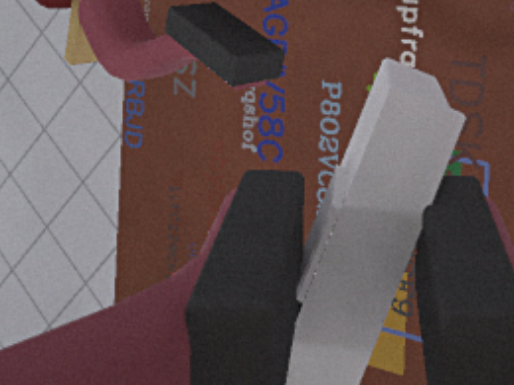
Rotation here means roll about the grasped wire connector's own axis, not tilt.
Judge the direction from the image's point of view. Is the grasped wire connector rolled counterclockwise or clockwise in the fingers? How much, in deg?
clockwise, 21.0°
